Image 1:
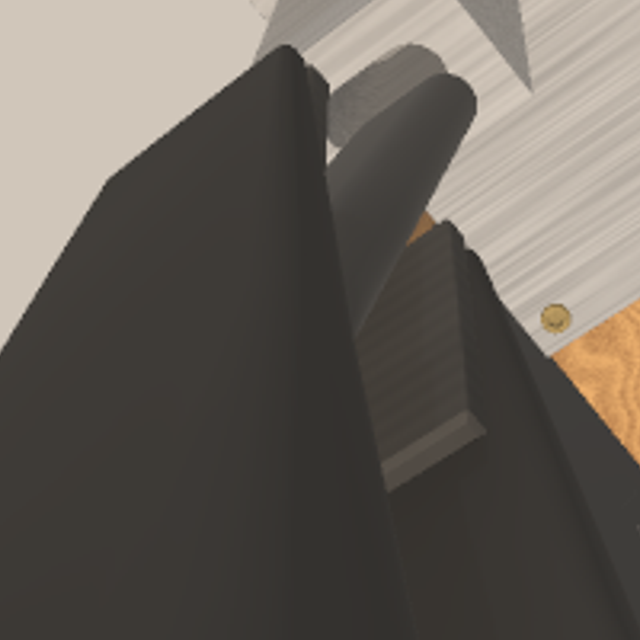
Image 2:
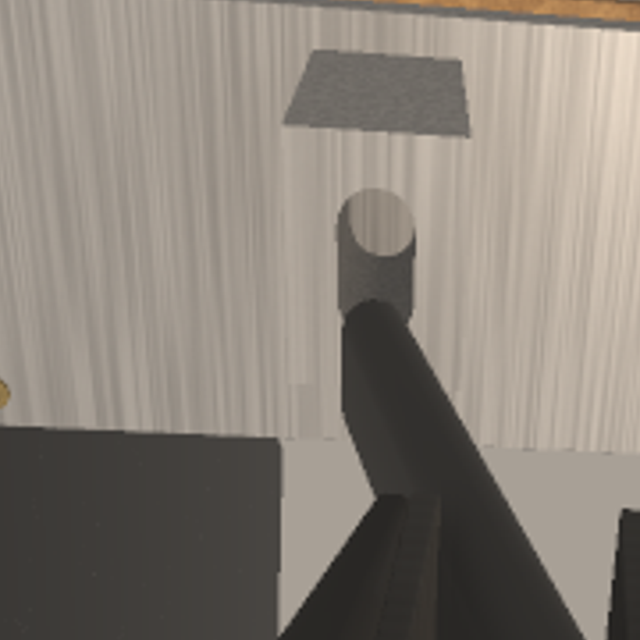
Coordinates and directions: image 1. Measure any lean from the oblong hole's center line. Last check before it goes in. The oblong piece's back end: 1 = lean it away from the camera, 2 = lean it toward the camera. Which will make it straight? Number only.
1
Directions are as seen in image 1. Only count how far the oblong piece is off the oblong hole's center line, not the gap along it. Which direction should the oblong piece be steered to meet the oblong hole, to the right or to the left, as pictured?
It should be steered to the left.
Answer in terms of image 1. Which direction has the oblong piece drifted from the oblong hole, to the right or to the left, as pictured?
It has drifted to the right.
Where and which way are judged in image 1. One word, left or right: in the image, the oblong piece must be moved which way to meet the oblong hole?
left
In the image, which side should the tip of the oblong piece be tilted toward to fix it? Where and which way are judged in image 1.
Left
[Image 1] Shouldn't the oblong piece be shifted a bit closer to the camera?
No
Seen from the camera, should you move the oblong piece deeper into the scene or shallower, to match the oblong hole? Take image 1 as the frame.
Deeper
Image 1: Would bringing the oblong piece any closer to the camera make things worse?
Yes
